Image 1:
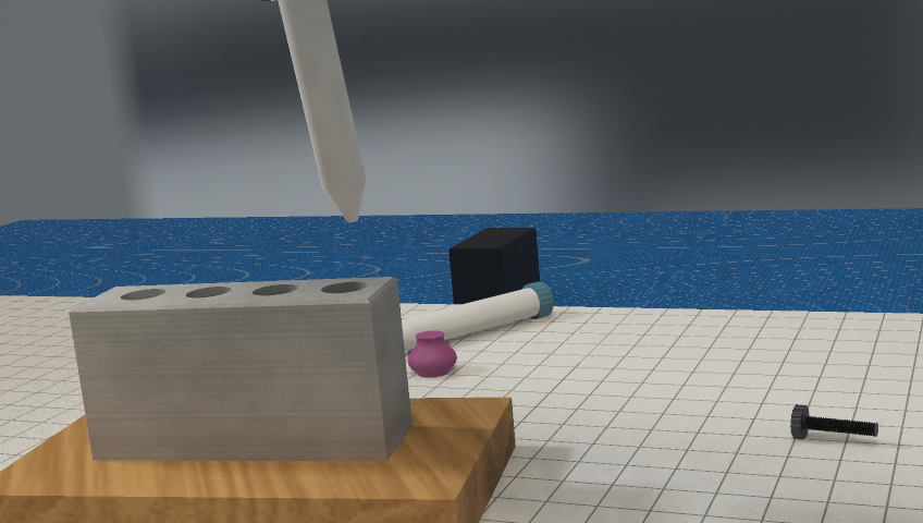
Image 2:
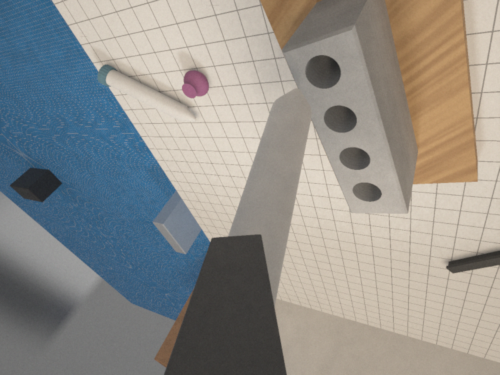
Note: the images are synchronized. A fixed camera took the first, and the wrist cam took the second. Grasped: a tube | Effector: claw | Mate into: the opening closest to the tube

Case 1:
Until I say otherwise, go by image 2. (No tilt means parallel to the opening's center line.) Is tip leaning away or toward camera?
away
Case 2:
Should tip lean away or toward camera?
toward
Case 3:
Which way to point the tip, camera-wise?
Toward the camera.
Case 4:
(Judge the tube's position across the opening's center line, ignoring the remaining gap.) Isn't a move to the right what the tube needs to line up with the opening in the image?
Yes
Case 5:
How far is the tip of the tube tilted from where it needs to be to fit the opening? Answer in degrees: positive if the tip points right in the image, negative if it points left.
-9.0°
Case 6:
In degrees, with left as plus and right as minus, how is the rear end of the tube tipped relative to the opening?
-9.0°
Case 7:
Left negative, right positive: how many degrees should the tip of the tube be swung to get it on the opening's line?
9.0°
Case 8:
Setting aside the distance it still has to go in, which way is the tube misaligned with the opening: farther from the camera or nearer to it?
Nearer
